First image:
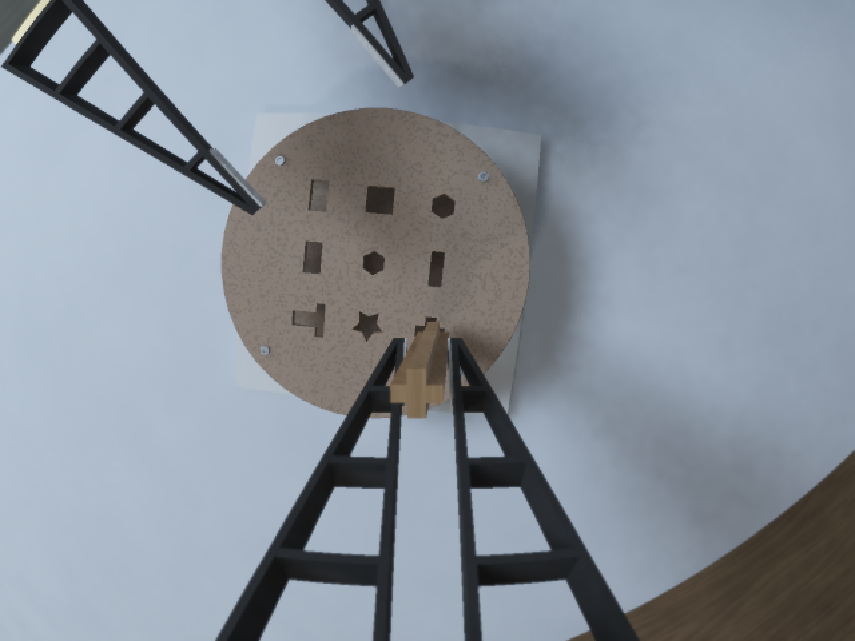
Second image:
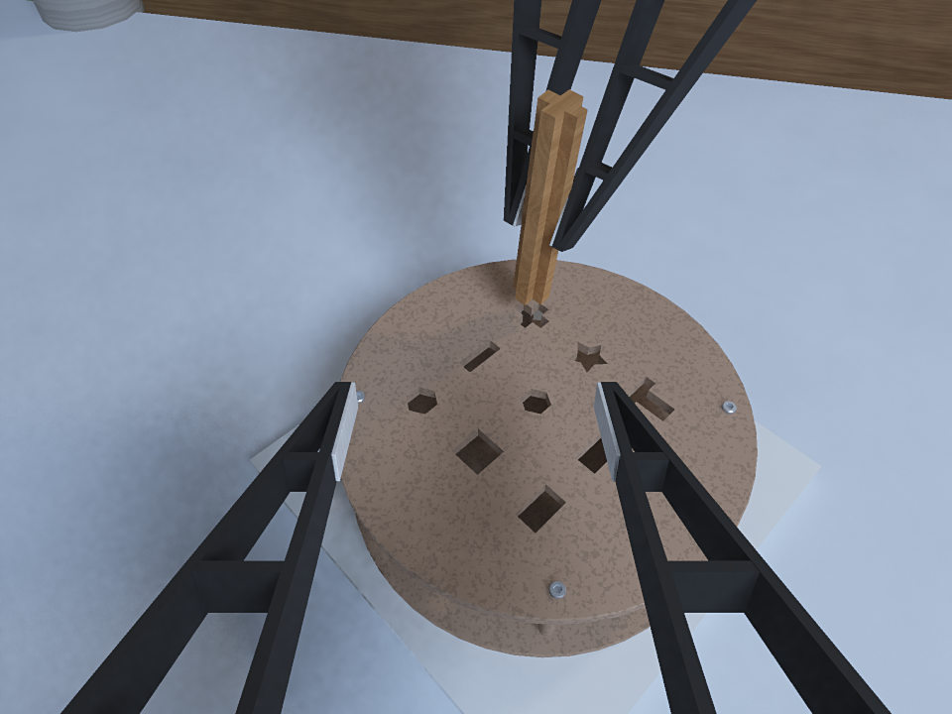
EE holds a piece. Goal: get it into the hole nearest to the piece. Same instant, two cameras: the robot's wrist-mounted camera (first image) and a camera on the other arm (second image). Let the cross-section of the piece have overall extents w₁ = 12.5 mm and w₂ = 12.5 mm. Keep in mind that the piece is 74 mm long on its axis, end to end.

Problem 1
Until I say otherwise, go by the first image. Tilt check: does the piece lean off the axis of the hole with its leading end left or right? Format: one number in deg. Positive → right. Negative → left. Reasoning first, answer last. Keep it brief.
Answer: Leading end at (433, 337)
50 mm back along its center line: (424, 368)
If it were straight, that would be at (436, 370)
The difference has a component of 11.9 px left
At about 3.46 px/mm, that's 11.9 / 3.46 = 3.4 mm
Its back end leans asin(3.4 / 50) = 4° that way, so its leading end points right
Answer: 4

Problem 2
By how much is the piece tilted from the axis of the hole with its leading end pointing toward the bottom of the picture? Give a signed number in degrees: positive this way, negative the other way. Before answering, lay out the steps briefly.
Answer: Leading end at (433, 337)
50 mm back along its center line: (424, 368)
If it were straight, that would be at (436, 370)
The difference has a component of 2.1 px toward the top of the picture
At about 3.33 px/mm, that's 2.1 / 3.33 = 0.6 mm
Its back end leans asin(0.6 / 50) = 1° that way, so its leading end points toward the bottom of the picture
Answer: 1

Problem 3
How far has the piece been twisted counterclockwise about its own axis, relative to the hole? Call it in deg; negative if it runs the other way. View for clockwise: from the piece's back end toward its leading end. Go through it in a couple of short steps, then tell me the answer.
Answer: Across its leading end, its midline runs from (418, 337) to (449, 337)
Matched to the hole, that would run from (418, 335) to (449, 339)
So it's rolled about 6° counterclockwise
Answer: 6

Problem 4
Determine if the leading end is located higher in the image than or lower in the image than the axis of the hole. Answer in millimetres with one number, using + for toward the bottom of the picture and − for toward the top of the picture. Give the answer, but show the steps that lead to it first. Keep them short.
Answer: Leading end at (433, 337), hole at (429, 332)
Gap along the axis ≈ 11.1 mm
Pushed straight in, it lands at (433, 332)
Its miss has a component of 0.3 px toward the bottom of the picture
Scale that way ≈ 2.32 px/mm
Offset = 0.3 / 2.32 = 0.1 mm
Answer: 0.1
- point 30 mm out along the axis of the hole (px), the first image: (430, 347)
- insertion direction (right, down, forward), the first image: [0.00, -0.16, 0.99]
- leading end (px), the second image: (530, 291)
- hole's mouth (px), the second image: (532, 315)
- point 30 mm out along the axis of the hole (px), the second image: (538, 254)
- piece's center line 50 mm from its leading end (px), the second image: (550, 178)
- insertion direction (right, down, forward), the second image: [0.01, 0.61, 0.79]
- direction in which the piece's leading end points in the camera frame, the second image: [-0.04, 0.57, 0.82]
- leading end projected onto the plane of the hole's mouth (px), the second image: (529, 313)
